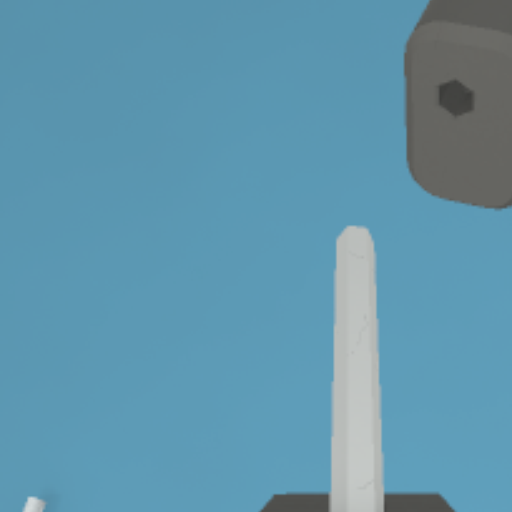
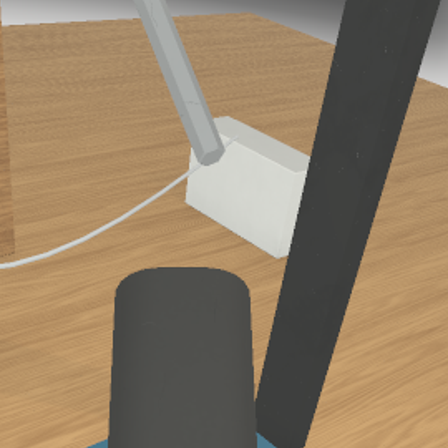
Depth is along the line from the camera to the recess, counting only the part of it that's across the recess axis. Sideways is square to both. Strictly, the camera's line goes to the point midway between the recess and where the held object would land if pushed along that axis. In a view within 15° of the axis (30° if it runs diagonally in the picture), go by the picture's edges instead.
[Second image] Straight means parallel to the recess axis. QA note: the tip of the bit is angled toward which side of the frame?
Right

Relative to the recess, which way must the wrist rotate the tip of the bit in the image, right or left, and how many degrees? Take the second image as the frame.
Left, 20.1 degrees

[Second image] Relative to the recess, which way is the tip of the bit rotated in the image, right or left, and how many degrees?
Right, 20.1 degrees

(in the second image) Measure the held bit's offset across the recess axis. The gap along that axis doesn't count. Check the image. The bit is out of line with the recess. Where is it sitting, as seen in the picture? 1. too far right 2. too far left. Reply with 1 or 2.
1

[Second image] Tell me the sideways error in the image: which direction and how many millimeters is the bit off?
Right, 3 mm

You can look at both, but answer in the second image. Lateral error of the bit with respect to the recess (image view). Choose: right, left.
Right

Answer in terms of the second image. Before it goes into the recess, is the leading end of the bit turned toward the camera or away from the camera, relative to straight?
away

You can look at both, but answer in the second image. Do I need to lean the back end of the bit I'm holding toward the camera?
No.
